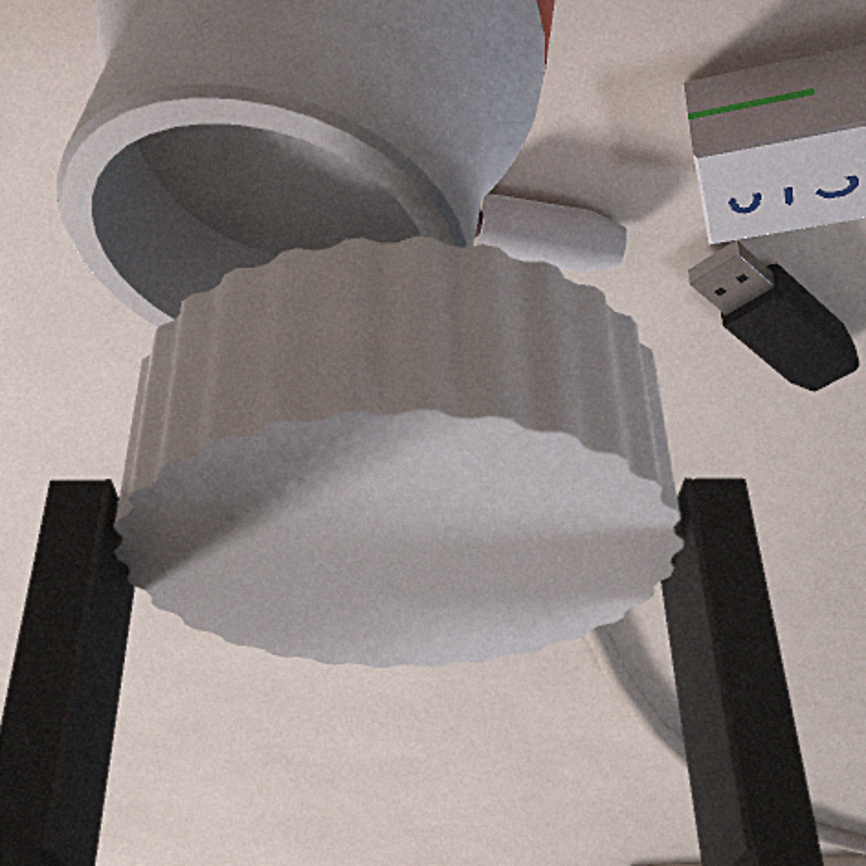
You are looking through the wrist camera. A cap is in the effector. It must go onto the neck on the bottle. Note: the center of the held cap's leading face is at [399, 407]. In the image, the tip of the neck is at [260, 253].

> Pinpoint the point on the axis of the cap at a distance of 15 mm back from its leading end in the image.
[399, 538]
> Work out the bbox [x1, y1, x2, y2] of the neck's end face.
[64, 98, 458, 371]
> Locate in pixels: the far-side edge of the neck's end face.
[243, 362]
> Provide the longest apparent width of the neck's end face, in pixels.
409 px
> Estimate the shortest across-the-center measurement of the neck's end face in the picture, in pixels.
254 px
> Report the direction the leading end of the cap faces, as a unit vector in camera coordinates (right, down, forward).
[-0.01, -0.81, 0.59]
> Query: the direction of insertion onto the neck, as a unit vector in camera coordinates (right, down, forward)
[0.16, -0.80, 0.58]
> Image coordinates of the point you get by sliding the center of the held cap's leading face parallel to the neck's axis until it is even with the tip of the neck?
[423, 283]
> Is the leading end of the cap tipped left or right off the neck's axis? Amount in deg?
Left, 9°
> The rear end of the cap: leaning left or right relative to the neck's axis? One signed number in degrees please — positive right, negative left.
9
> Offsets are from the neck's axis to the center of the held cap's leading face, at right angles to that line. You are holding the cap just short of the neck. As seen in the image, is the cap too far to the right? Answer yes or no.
Yes
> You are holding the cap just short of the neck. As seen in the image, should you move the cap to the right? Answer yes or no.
No
